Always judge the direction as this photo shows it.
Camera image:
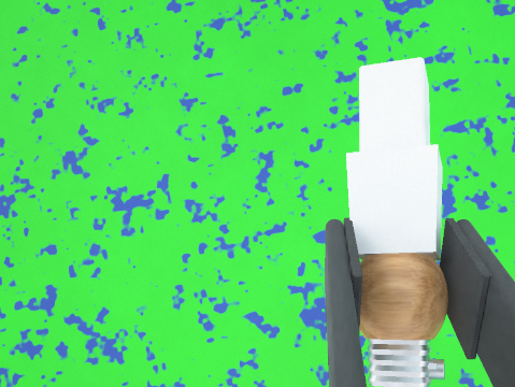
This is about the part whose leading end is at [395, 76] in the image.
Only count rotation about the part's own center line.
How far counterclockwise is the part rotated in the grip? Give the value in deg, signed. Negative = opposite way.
18
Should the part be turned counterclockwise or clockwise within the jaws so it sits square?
clockwise
